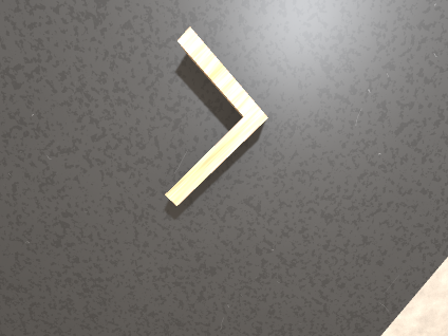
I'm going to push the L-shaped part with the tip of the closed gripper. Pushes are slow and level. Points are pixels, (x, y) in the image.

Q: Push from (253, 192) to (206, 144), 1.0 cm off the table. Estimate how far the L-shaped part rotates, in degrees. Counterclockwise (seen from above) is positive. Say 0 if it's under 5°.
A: -21
